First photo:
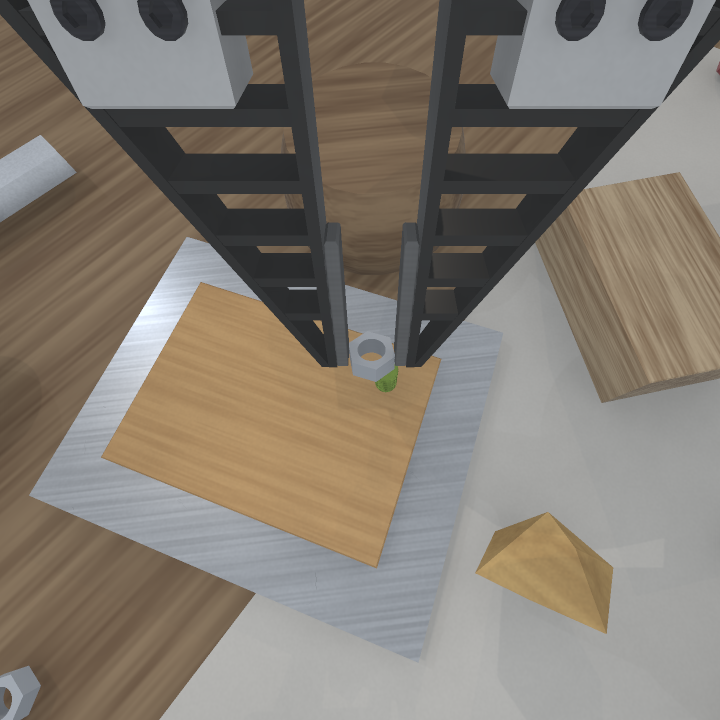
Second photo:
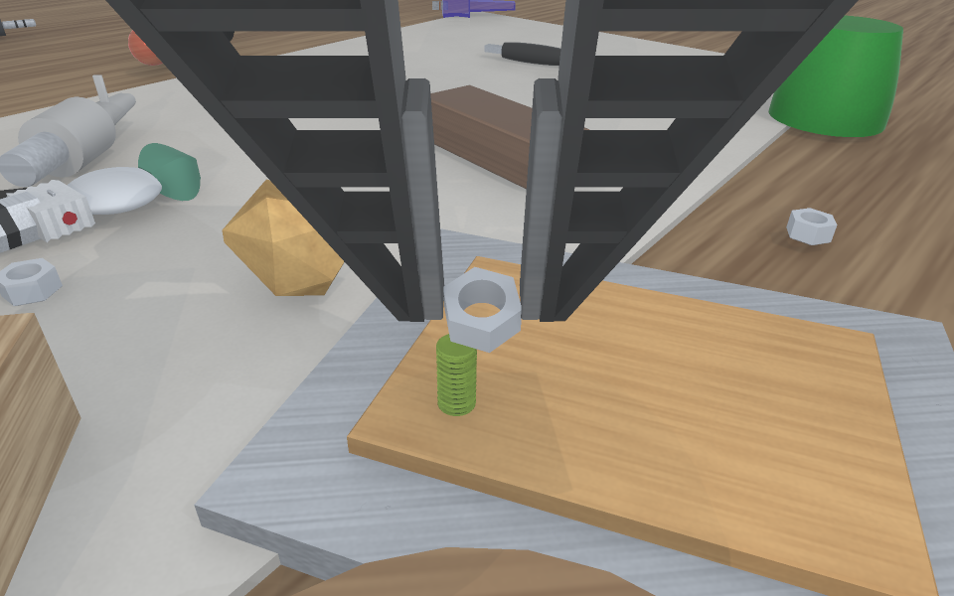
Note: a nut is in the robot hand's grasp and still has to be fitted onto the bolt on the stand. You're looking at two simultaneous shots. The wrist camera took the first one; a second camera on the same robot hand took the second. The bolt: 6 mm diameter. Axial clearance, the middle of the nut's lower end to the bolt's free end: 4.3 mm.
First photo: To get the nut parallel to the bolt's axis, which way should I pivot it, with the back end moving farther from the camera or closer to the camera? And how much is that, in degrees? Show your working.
Bottom at x=371, y=363
10 mm back along its center line: x=371, y=335
If it were straight, that would be at x=370, y=348
The difference has a component of 13.6 px farther from the camera
At about 4.4 px/mm, that's 13.6 / 4.4 = 3.1 mm
Its back end leans asin(3.1 / 10) = 18° that way, so its bottom points closer to the camera
So: closer, 18°
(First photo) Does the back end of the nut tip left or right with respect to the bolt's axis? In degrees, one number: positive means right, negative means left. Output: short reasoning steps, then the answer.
Bottom at x=371, y=363
10 mm back along its center line: x=371, y=335
If it were straight, that would be at x=370, y=348
The difference has a component of 0.8 px right
At about 4.73 px/mm, that's 0.8 / 4.73 = 0.2 mm
Its back end leans asin(0.2 / 10) = 1° that way, so its bottom points left
So: 1
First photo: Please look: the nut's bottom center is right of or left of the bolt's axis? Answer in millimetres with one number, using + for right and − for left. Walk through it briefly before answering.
Bottom at x=371, y=363, bolt at x=386, y=369
Gap along the axis ≈ 4.3 mm
Pushed straight on, it lands at x=371, y=368
Its miss has a component of 14.5 px left
Scale that way ≈ 4.1 px/mm
Offset = 14.5 / 4.1 = 3.5 mm
So: -3.5
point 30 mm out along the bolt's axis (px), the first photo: x=389, y=316
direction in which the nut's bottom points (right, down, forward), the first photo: [0.00, 0.62, 0.79]
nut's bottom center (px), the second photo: x=482, y=320
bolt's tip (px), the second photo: x=456, y=344
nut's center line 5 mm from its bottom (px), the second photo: x=482, y=298
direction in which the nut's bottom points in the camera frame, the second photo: [0.00, 0.62, 0.79]
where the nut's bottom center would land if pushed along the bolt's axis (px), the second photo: x=481, y=345
